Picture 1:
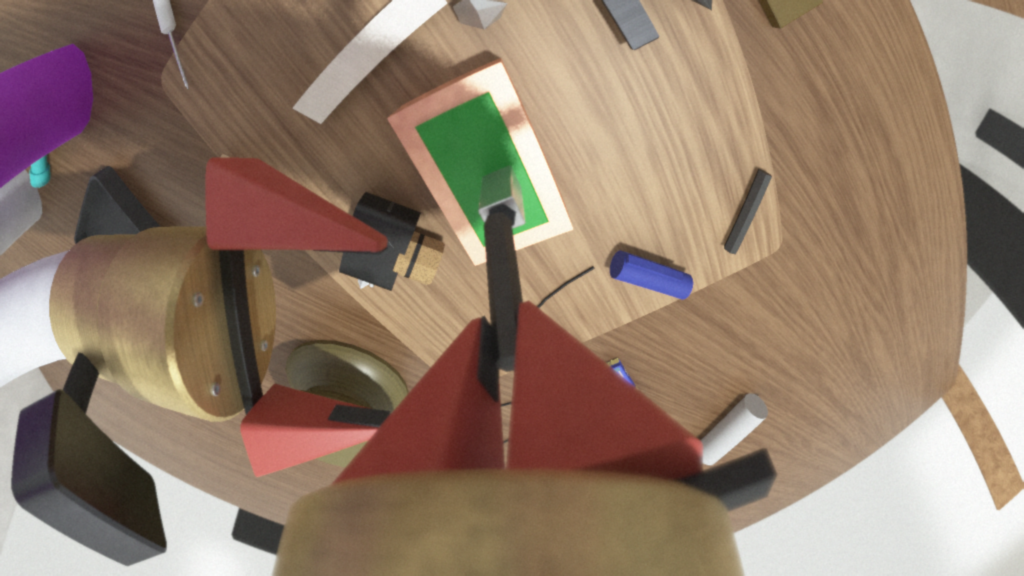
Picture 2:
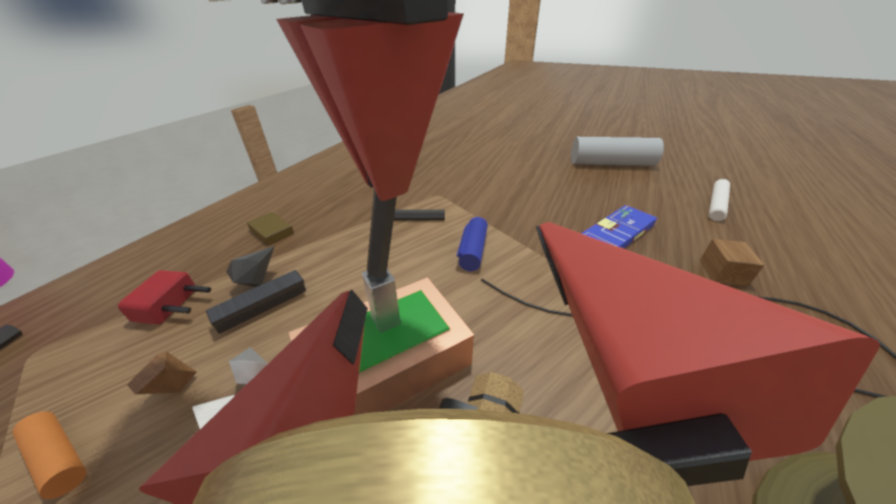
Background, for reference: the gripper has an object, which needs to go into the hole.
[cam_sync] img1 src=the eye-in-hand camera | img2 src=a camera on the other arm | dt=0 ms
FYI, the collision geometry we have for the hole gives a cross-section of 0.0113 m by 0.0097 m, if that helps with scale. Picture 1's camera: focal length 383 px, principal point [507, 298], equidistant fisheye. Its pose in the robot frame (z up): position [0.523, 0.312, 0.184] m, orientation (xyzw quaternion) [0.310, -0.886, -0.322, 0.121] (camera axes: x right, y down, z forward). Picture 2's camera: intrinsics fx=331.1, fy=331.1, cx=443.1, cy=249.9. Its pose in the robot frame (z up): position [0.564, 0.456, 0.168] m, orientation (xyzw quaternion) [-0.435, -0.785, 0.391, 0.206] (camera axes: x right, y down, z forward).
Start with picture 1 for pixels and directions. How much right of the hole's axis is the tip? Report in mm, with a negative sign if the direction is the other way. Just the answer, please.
-1.7

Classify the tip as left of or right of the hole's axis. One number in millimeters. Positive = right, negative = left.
-1.7

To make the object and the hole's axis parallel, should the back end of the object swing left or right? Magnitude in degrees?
4 degrees left

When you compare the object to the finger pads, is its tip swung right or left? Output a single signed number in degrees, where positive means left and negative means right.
-1

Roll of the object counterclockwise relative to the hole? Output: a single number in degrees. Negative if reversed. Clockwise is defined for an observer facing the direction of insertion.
-12

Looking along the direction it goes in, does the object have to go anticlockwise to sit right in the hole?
Yes

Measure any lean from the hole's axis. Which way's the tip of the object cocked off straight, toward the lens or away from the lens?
Toward

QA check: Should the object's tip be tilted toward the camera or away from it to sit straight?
The tip should be tilted 13° away from the camera.

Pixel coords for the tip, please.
[497, 222]

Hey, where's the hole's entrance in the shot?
[502, 217]

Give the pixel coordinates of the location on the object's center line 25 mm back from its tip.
[503, 276]

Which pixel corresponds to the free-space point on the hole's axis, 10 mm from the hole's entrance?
[502, 231]

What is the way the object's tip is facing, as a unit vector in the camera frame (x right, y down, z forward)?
[-0.09, -0.80, 0.60]

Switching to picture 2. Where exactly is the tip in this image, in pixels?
[376, 271]

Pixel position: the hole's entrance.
[378, 275]

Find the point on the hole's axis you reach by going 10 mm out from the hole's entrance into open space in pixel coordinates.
[375, 259]

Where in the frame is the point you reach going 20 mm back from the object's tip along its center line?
[380, 235]

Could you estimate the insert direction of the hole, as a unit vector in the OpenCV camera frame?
[0.02, 0.79, 0.61]

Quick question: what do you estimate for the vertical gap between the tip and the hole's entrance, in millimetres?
4.0

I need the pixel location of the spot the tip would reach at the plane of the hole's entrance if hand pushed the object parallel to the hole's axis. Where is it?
[377, 277]

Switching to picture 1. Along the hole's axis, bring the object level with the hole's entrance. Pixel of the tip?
[497, 217]

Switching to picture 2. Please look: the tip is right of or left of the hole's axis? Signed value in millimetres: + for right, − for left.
-0.3
